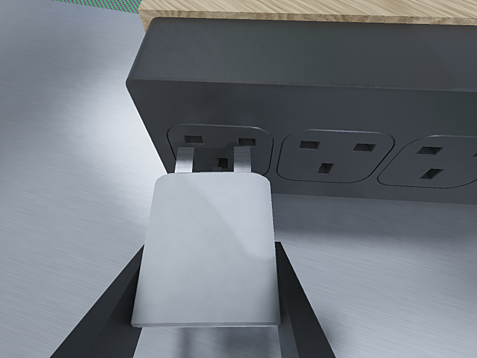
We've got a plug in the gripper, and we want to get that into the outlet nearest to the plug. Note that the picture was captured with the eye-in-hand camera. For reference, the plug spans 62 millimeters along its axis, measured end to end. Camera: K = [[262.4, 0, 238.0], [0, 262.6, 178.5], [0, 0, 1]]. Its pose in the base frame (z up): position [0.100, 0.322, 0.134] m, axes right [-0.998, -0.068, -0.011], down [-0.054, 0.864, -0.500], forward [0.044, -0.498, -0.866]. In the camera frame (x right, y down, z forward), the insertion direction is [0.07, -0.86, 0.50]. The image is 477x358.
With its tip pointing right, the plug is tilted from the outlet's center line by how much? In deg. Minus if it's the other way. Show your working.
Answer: Tip at (216, 162)
50 mm back along its center line: (211, 286)
If it were straight, that would be at (200, 285)
The difference has a component of 11.4 px right
At about 2.98 px/mm, that's 11.4 / 2.98 = 3.8 mm
Its tail end leans asin(3.8 / 50) = 4° that way, so its tip points left
Answer: -4
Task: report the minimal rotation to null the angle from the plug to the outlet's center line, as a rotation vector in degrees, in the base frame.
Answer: [0, 0, -4]
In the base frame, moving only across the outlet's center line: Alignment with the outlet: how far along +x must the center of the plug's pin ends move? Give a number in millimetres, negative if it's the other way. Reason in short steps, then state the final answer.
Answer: Move right ≈ 1.7 mm, along [-0.99, 0.00, -0.15]
Move to the far side ≈ 1.4 mm, along [0.15, 0.00, -0.99]
x: 1.7 × -0.99 + 1.4 × 0.15 = -1.5 mm
Answer: -1.5
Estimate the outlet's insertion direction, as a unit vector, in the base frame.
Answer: [0.00, -1.00, 0.00]
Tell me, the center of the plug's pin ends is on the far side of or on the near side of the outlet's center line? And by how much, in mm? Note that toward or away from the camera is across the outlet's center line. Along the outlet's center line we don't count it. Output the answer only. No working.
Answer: near side, 1.4 mm
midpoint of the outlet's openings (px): (221, 154)
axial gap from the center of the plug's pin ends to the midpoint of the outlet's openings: 5.2 mm
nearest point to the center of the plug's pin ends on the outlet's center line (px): (220, 164)
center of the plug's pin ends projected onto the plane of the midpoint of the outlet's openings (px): (217, 152)
